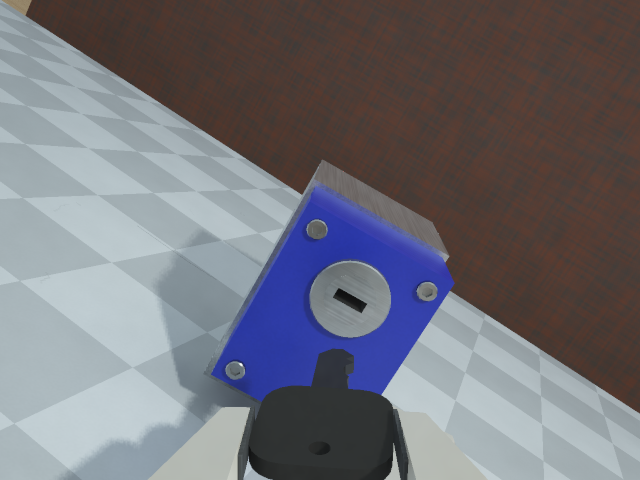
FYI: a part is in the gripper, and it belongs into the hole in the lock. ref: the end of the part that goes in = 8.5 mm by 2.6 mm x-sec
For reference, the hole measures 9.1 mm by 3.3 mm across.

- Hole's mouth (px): [350, 300]
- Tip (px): [337, 353]
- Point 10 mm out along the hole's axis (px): [349, 313]
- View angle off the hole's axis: 19°
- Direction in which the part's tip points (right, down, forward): [0.10, -0.30, 0.95]

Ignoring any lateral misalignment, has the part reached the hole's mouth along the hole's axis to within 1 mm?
No
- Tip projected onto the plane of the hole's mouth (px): [340, 315]
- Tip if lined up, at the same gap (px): [348, 336]

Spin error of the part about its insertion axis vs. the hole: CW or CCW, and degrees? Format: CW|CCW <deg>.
CCW 28

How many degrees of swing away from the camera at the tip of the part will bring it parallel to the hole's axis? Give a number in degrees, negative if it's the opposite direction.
+4

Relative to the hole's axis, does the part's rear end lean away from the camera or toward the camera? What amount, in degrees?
Away, 4°

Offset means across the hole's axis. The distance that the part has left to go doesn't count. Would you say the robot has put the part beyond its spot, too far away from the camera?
Yes

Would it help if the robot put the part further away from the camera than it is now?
No

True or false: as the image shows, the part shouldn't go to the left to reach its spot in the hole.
True

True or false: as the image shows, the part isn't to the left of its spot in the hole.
False

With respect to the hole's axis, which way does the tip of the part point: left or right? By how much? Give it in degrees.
Right, 3°

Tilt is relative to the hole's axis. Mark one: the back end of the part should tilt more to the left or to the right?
right
